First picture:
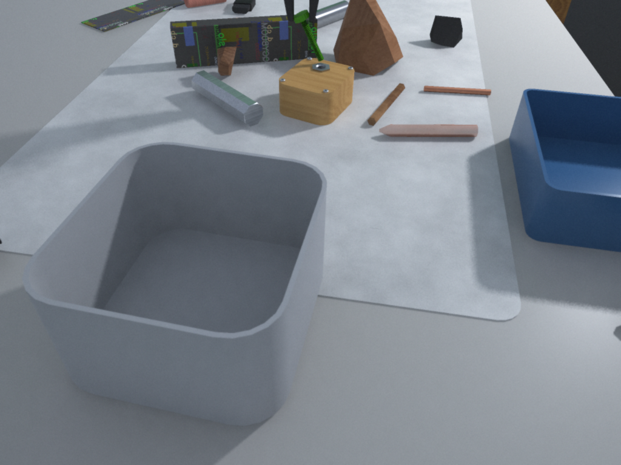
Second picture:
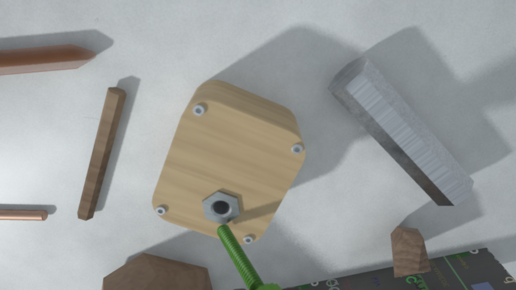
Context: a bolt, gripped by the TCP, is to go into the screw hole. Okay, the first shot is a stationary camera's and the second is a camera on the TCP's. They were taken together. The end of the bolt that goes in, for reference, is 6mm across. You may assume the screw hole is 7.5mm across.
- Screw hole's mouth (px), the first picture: (321, 66)
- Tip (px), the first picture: (321, 59)
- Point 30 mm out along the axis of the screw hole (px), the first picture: (322, 33)
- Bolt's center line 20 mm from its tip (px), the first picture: (312, 39)
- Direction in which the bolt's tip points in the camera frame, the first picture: [0.42, 0.71, 0.56]
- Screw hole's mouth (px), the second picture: (221, 208)
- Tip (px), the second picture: (222, 229)
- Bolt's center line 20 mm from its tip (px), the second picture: (240, 260)
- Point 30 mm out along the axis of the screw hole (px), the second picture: (213, 259)
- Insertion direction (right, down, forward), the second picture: [-0.01, -0.43, 0.90]
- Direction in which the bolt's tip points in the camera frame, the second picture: [-0.44, -0.41, 0.80]
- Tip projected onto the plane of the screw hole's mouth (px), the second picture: (222, 225)
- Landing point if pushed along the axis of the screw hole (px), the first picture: (321, 62)
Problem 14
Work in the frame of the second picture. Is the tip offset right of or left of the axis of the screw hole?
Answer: Right
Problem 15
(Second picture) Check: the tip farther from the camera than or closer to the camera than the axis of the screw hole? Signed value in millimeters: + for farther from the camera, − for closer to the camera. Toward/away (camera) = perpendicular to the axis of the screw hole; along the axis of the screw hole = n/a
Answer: 9
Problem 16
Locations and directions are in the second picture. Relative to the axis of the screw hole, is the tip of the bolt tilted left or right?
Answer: Left
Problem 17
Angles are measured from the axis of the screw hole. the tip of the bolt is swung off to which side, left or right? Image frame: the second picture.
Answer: left
